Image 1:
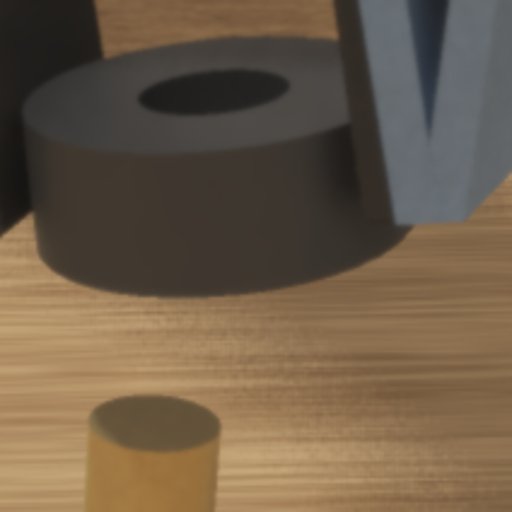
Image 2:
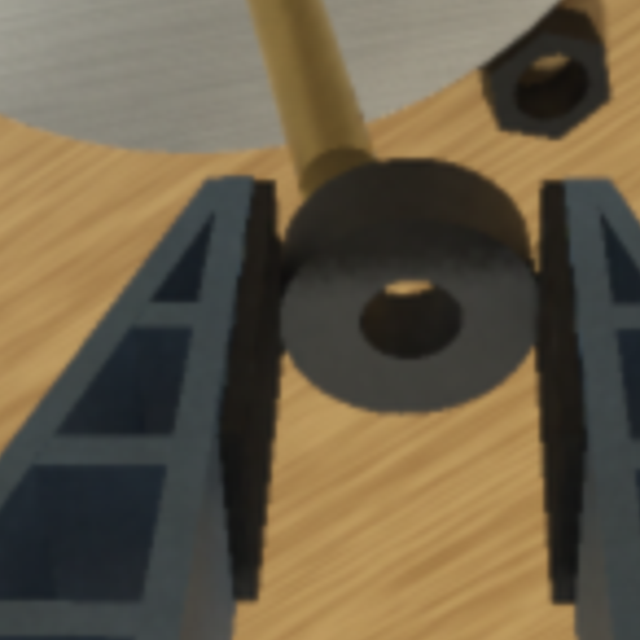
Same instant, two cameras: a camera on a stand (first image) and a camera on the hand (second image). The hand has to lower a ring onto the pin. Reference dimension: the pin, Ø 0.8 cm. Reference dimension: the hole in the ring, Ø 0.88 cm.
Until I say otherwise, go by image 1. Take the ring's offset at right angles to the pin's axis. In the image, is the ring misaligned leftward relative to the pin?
No
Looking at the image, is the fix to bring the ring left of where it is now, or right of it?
The fix is to bring it left.
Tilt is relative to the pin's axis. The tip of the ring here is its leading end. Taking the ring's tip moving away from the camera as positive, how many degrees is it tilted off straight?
-3.8°
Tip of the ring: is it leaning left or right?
Right.
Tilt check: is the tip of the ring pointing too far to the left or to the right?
right
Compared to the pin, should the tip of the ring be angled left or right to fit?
Left.
